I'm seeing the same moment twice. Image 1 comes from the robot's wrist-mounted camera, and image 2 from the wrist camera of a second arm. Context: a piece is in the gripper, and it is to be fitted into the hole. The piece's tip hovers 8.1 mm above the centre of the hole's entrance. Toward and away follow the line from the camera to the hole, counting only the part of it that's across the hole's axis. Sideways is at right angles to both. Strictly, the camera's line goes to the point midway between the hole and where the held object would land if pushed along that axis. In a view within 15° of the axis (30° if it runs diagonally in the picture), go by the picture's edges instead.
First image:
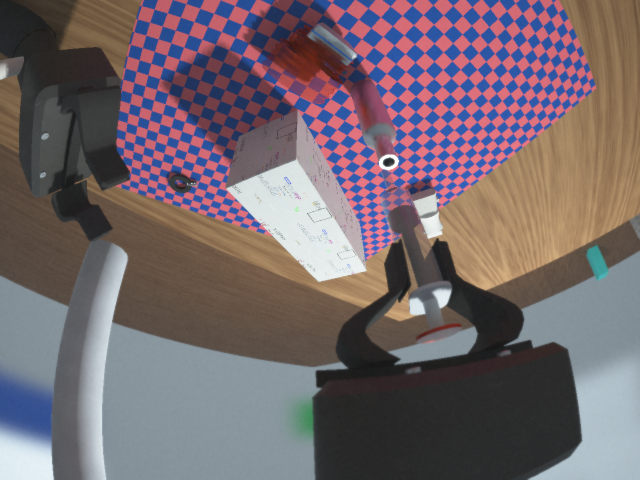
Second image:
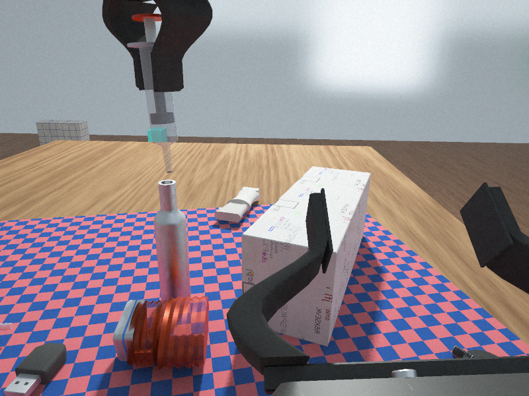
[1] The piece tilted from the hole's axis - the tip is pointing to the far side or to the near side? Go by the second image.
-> near side
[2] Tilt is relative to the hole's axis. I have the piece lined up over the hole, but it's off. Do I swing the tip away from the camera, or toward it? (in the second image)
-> Away from the camera.
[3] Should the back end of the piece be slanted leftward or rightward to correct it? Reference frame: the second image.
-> It should be slanted rightward.
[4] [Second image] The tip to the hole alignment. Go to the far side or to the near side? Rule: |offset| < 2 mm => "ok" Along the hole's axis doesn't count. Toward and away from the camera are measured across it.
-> far side
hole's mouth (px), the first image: [388, 162]
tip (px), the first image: [384, 171]
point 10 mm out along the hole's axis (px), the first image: [392, 173]
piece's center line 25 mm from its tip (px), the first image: [397, 204]
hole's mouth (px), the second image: [166, 182]
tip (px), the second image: [169, 172]
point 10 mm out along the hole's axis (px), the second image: [165, 168]
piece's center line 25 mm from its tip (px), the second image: [164, 134]
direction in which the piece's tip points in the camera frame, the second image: [0.05, 0.95, 0.31]
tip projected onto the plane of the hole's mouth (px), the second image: [170, 183]
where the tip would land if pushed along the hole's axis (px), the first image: [382, 162]
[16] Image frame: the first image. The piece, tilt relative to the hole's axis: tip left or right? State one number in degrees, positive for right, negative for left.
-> -4
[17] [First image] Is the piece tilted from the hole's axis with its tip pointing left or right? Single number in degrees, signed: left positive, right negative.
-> +4
